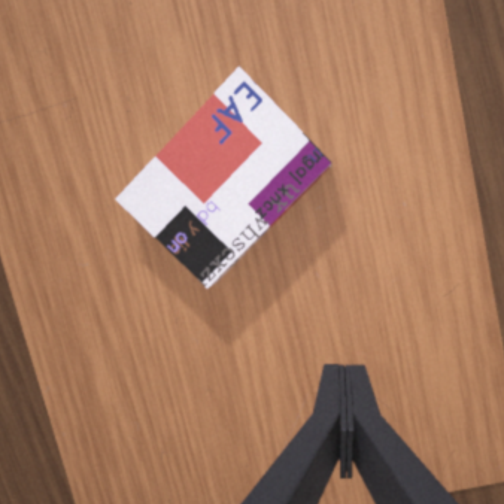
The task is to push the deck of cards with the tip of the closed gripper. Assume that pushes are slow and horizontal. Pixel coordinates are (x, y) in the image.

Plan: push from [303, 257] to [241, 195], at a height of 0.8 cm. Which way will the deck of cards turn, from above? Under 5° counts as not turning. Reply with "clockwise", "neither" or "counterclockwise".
neither
